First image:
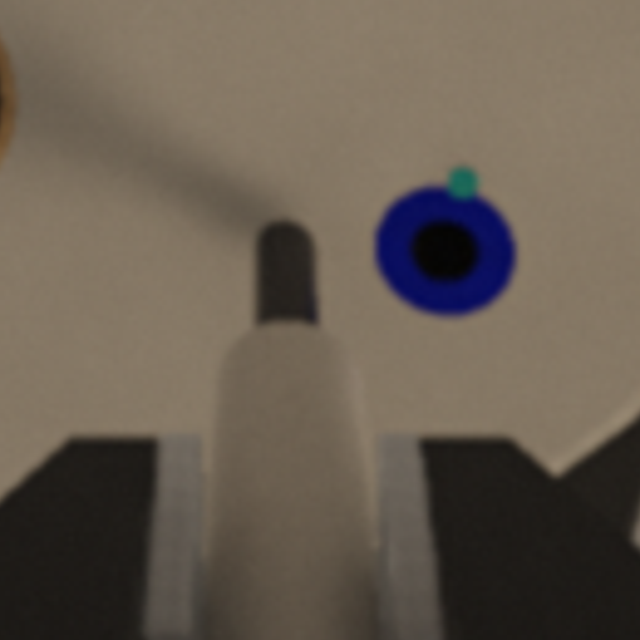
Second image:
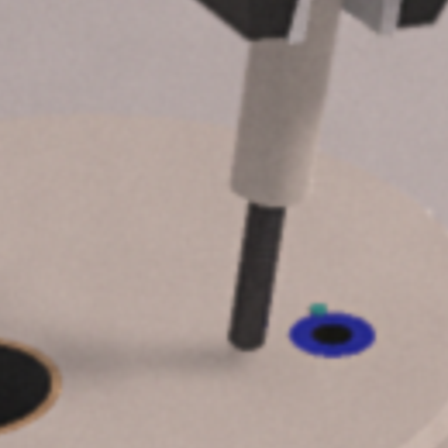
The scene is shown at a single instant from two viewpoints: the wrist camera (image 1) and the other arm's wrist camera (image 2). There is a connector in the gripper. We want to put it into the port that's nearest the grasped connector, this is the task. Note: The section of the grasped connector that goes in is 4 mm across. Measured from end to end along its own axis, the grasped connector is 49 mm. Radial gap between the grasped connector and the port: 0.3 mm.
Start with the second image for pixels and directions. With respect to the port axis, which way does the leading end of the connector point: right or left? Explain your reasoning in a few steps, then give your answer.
Leading end at [245, 345]
30 mm back along its center line: [287, 77]
If it were straight, that would be at [244, 83]
The difference has a component of 41.9 px right
At about 10.29 px/mm, that's 41.9 / 10.29 = 4.1 mm
Its tail end leans asin(4.1 / 30) = 8° that way, so its leading end points left
Answer: Left

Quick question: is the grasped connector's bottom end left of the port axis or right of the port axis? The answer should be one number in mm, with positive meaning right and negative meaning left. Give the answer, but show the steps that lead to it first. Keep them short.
Leading end at [245, 345], port at [332, 334]
Gap along the axis ≈ 1.5 mm
Pushed straight in, it lands at [245, 357]
Its miss has a component of 86.5 px left
Scale that way ≈ 9.56 px/mm
Offset = 86.5 / 9.56 = 9.0 mm
Answer: -9.0

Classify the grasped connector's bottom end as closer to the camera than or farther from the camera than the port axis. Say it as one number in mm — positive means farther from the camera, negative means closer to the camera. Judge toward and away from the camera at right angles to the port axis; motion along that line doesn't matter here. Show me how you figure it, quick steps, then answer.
The second image: leading end at [245, 345], port at [332, 334]
The first image: leading end at [285, 244], port at [444, 251]
Let g be the gap along the axis, d the offset away from the second image's camera, and s the offset to the right in the second image
s ≈ -9.0 mm
In the second image it looks -1.3 mm out along the axis: 0.85 g + 0.53 d + 0.01 s = -1.3
In the first image it looks 1.5 mm out along the axis: 0.43 g - 0.84 d + 0.33 s = 1.5
Solving: g = 1.4 mm, d = -4.6 mm
Answer: -4.6

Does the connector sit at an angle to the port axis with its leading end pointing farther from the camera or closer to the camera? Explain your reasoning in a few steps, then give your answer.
If it were straight, the connector would be seen about 58° from end-on
It's seen about 62° from end-on
Its tail end leans 62 - 58 = 4° farther from the camera, so its leading end points closer to the camera
Answer: Closer

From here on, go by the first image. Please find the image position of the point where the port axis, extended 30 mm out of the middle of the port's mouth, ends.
[403, 510]

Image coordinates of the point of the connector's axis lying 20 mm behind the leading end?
[288, 407]

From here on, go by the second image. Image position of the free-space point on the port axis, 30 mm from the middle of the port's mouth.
[337, 76]

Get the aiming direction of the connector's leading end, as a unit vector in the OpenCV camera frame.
[-0.11, 0.86, 0.49]

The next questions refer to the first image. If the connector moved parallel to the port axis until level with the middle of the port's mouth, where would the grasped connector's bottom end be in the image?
[288, 234]
